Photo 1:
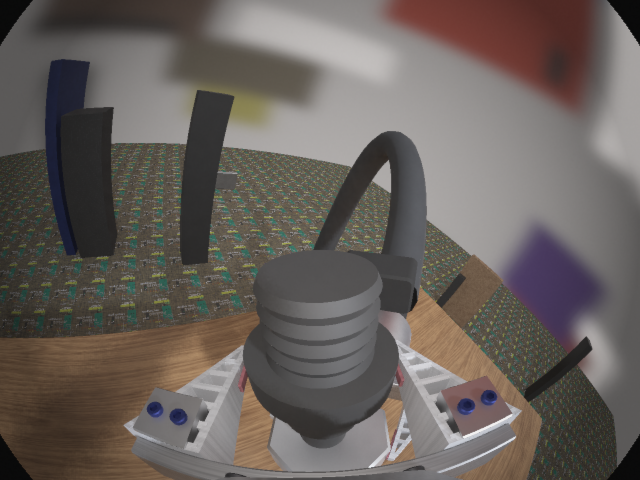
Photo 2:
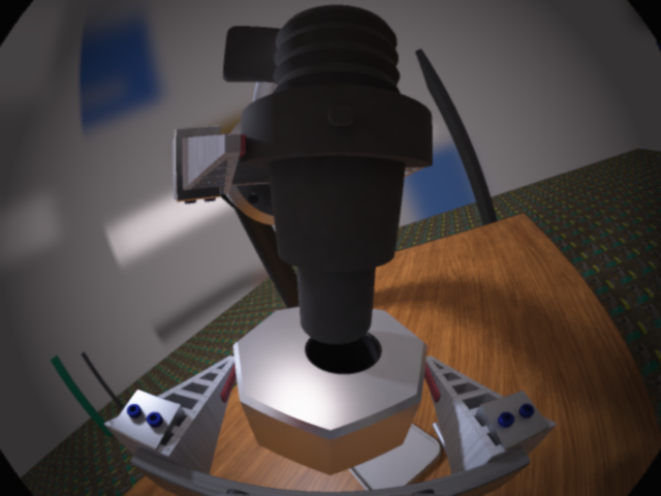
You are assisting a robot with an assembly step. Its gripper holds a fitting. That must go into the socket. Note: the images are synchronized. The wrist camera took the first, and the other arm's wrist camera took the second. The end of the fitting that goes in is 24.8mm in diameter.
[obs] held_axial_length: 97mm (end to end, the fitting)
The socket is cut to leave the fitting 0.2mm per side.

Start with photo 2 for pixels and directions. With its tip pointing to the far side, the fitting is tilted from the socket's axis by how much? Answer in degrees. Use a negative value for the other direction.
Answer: 0
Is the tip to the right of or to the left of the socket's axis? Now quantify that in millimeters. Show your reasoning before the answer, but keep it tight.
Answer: Tip at (335, 323), socket at (343, 347)
Gap along the axis ≈ 7.3 mm
Pushed straight in, it lands at (335, 339)
Its miss has a component of 8.0 px left
Scale that way ≈ 2.8 px/mm
Offset = 8.0 / 2.8 = 2.9 mm
Final answer: Left, 2.9 mm
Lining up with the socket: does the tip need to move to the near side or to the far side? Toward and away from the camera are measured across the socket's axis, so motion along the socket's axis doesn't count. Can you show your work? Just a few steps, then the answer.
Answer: Photo 2: tip at (335, 323), socket at (343, 347)
Photo 1: tip at (323, 429), socket at (322, 427)
Let g be the gap along the axis, d the offset away from photo 2's camera, and s the offset to the right in photo 2
s ≈ -2.8 mm
In photo 2 it looks 8.5 mm out along the axis: 0.77 g + 0.64 d + 0.01 s = 8.5
In photo 1 it looks -1.6 mm out along the axis: 0.45 g - 0.78 d + 0.44 s = -1.6
Solving: g = 7.2 mm, d = 4.6 mm
Final answer: Near side
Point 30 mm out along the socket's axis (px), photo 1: (321, 401)
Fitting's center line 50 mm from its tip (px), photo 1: (320, 376)
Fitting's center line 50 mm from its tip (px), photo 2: (336, 173)
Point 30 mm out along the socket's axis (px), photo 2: (345, 267)
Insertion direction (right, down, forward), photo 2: [0.00, 0.96, 0.27]
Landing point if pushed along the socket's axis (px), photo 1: (323, 435)
